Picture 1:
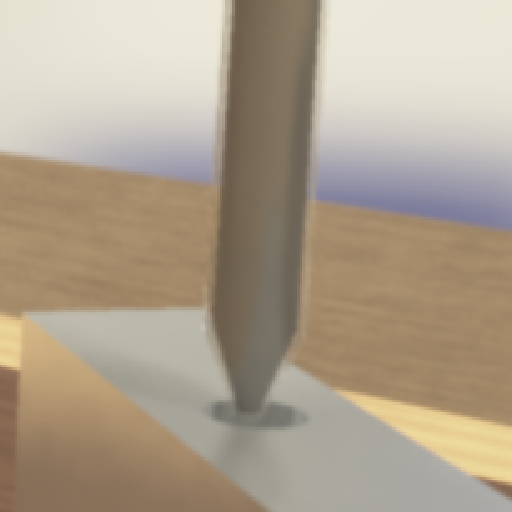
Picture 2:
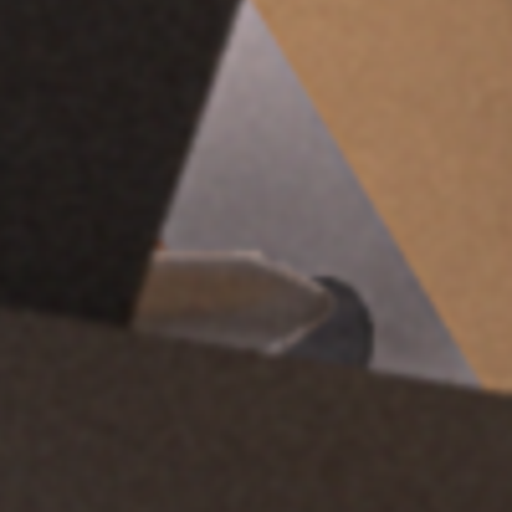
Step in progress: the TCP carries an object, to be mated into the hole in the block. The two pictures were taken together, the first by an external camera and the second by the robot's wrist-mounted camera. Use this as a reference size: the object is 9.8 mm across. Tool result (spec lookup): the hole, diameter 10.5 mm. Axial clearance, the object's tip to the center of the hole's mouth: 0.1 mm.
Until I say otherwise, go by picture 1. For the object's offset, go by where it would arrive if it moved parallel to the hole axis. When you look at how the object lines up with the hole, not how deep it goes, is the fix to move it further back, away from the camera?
Yes
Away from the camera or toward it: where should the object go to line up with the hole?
Away from it
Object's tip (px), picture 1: [248, 418]
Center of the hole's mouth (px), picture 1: [255, 413]
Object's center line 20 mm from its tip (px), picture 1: [261, 221]
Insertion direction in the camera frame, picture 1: [-0.03, 0.98, 0.20]
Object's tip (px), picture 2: [325, 303]
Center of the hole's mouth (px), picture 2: [325, 334]
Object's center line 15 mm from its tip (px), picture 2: [195, 308]
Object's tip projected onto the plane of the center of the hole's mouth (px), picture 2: [326, 303]
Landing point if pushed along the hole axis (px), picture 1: [247, 420]
